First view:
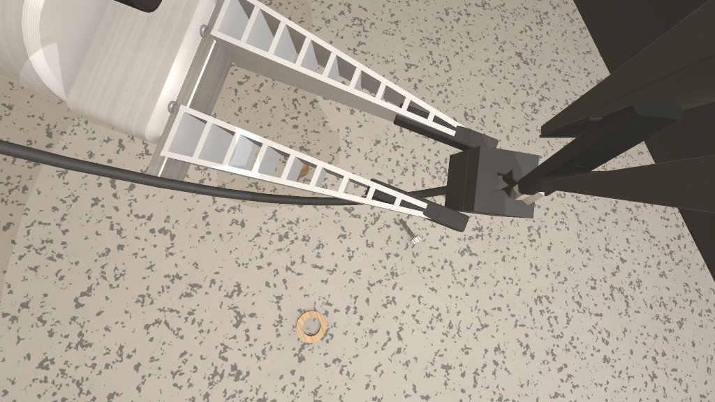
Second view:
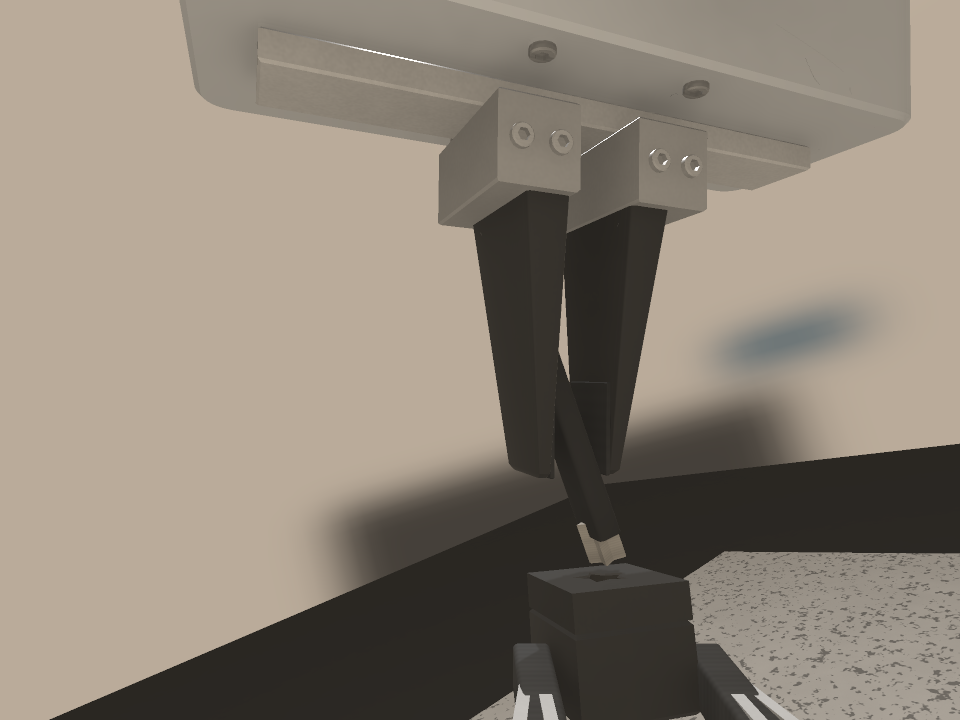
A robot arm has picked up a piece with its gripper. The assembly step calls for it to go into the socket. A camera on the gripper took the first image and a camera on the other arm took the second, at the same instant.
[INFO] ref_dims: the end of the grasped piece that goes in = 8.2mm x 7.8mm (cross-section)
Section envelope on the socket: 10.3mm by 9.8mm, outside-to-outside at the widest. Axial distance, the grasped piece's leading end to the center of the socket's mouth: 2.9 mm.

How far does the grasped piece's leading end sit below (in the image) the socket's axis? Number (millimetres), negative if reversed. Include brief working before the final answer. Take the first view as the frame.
Leading end at [522, 194], socket at [507, 182]
Gap along the axis ≈ 2.9 mm
Pushed straight in, it lands at [517, 194]
Its miss has a component of 13.1 px down in the image
Scale that way ≈ 2.65 px/mm
Offset = 13.1 / 2.65 = 4.9 mm
Final answer: 4.9
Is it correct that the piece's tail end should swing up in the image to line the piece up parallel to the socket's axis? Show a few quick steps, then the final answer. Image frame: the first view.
Leading end at [522, 194]
30 mm back along its center line: [586, 153]
If it were straight, that would be at [603, 191]
The difference has a component of 39.1 px up in the image
At about 3.65 px/mm, that's 39.1 / 3.65 = 10.7 mm
Its tail end leans asin(10.7 / 30) = 21° that way, so its leading end points down in the image
Final answer: no
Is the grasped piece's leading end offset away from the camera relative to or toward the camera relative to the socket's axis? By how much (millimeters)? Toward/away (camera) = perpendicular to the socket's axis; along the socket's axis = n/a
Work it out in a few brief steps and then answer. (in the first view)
The first view: leading end at [522, 194], socket at [507, 182]
The second view: leading end at [608, 557], socket at [602, 576]
Let g be the gap along the axis, d the offset away from the first view's camera, and s the offset downward in the first view
s ≈ 4.9 mm
In the first view it looks 4.7 mm out along the axis: 0.61 g + 0.79 d - 0.03 s = 4.7
In the second view it looks 3.9 mm out along the axis: 0.99 g + 0.14 d + 0.1 s = 3.9
Solving: g = 2.9 mm, d = 3.9 mm
Final answer: away, 3.9 mm
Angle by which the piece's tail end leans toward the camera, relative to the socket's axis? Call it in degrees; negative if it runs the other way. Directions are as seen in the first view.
5
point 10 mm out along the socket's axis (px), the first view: [527, 180]
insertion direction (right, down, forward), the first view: [-0.18, 0.01, 0.98]
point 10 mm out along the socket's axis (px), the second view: [598, 526]
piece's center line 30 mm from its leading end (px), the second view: [564, 429]
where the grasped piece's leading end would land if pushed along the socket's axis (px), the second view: [609, 571]
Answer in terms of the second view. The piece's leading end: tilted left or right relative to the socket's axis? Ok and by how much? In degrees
right, 14°
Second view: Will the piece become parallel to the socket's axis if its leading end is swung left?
yes
